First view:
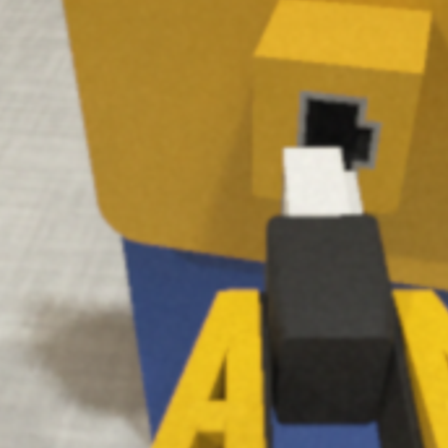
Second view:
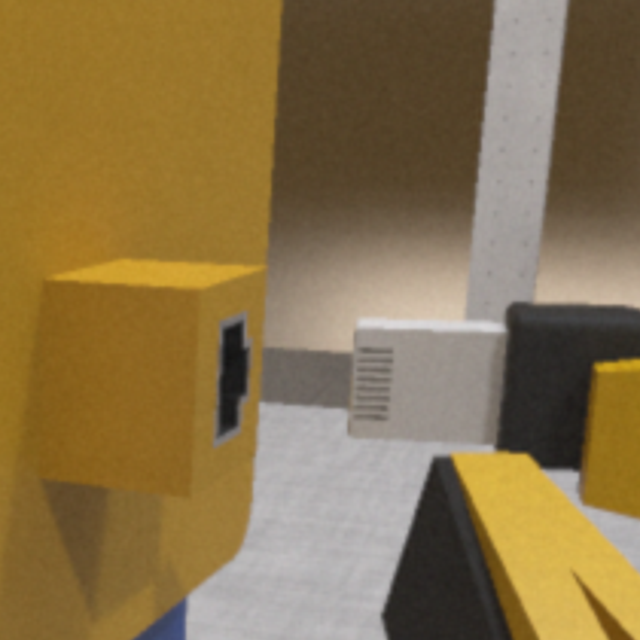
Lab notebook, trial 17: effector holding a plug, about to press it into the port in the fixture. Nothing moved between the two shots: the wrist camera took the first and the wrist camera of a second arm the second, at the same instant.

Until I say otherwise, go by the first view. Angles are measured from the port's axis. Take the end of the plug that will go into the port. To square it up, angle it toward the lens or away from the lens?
Toward the lens
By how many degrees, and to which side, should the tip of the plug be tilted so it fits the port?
13° to the right
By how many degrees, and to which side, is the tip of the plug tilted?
13° to the left
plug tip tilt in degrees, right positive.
-13
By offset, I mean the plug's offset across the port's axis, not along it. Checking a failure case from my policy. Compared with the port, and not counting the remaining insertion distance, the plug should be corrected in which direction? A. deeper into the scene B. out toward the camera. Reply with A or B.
A
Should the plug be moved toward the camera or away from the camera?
away from the camera
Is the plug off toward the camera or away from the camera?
toward the camera
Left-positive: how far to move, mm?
-0.9 mm
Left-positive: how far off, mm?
0.9 mm
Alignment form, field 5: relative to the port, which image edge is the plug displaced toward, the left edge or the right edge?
Left edge
